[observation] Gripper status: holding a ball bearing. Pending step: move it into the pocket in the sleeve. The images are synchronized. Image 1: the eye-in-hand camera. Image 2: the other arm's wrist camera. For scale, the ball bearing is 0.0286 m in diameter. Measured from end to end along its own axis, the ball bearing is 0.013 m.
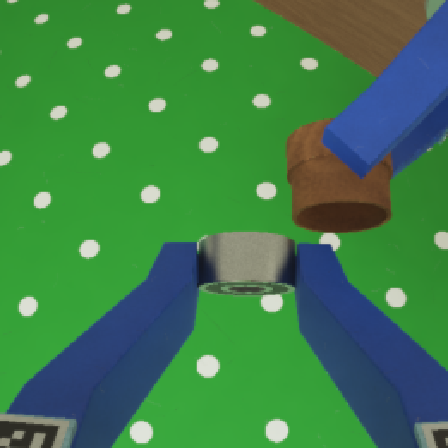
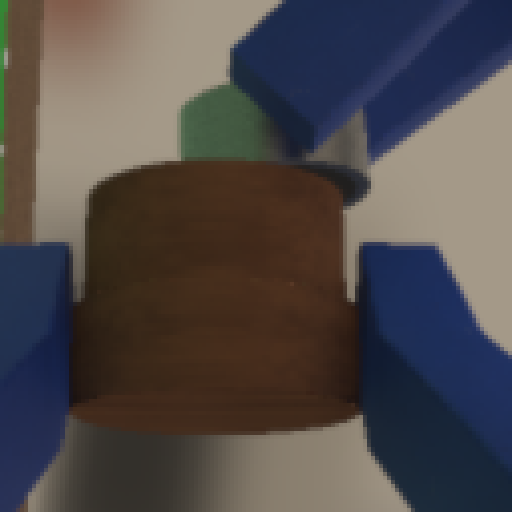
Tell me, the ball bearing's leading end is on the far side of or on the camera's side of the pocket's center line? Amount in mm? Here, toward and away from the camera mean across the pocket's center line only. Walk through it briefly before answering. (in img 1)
Img 1: leading end at (247, 244), pocket at (341, 218)
Img 2: leading end at (276, 193), pocket at (214, 204)
Let g be the gap along the axis, d the offset away from img 1's camera, and s the offset to the right in img 1
s ≈ -29.1 mm
In img 1 it looks 6.4 mm out along the axis: 0.94 g + 0.33 d + 0.03 s = 6.4
In img 2 it looks 9.4 mm across the axis (right is positive): -1.0 d + 0.1 s = 9.4
Solving: g = 12.1 mm, d = -12.3 mm
So: camera's side, 12.3 mm
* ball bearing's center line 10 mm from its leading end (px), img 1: (247, 277)
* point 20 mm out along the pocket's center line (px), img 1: (344, 278)
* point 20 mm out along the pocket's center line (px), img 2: (214, 60)
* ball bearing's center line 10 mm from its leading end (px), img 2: (272, 132)
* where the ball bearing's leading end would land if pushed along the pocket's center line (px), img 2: (277, 270)
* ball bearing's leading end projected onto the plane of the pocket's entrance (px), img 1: (248, 206)
